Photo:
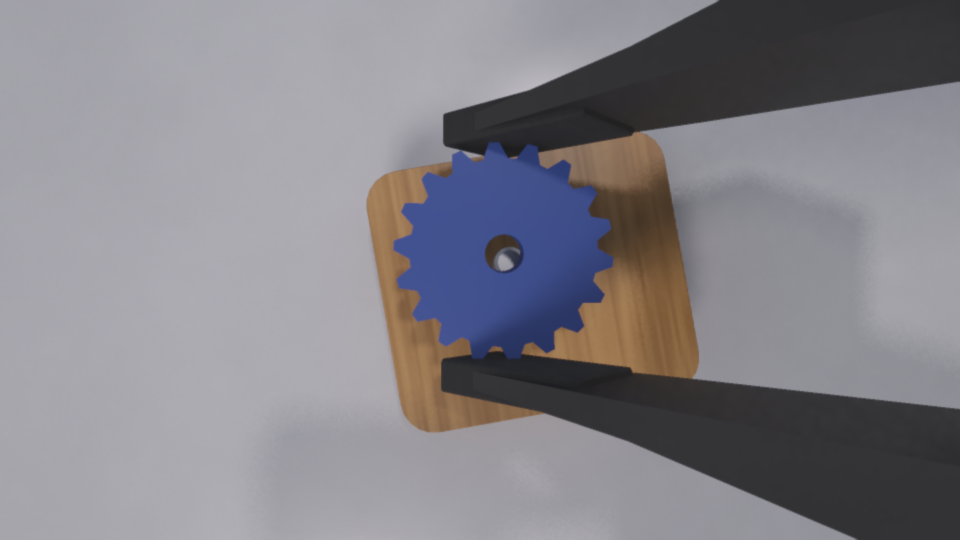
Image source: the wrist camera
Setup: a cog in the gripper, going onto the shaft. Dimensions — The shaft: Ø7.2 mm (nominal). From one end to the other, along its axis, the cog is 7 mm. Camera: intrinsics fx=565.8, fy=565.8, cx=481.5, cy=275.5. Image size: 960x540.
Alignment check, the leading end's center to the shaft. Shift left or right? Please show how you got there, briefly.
Leading end at (501, 252), shaft at (510, 262)
Gap along the axis ≈ 3.9 mm
Pushed straight on, it lands at (500, 253)
Its miss has a component of 9.4 px left
Scale that way ≈ 4.28 px/mm
Offset = 9.4 / 4.28 = 2.2 mm
Final answer: Right
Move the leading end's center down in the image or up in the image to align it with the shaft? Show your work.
Leading end at (501, 252), shaft at (510, 262)
Gap along the axis ≈ 3.9 mm
Pushed straight on, it lands at (500, 253)
Its miss has a component of 9.0 px up in the image
Scale that way ≈ 4.28 px/mm
Offset = 9.0 / 4.28 = 2.1 mm
Final answer: Down
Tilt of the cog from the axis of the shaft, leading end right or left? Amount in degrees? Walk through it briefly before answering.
Leading end at (501, 252)
10 mm back along its center line: (505, 254)
If it were straight, that would be at (503, 249)
The difference has a component of 1.4 px right
At about 4.78 px/mm, that's 1.4 / 4.78 = 0.3 mm
Its rear end leans asin(0.3 / 10) = 2° that way, so its leading end points left
Final answer: Left, 2 degrees
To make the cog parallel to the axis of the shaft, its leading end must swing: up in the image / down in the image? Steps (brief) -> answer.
Leading end at (501, 252)
10 mm back along its center line: (505, 254)
If it were straight, that would be at (503, 249)
The difference has a component of 4.5 px down in the image
At about 4.78 px/mm, that's 4.5 / 4.78 = 0.9 mm
Its rear end leans asin(0.9 / 10) = 5° that way, so its leading end points up in the image
Final answer: Down
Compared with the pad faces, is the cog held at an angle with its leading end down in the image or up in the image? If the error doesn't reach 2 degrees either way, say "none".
Up
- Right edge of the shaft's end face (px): (522, 262)
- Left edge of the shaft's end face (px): (498, 262)
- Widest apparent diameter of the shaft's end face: 24 px
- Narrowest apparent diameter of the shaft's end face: 24 px
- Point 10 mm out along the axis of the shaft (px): (513, 260)
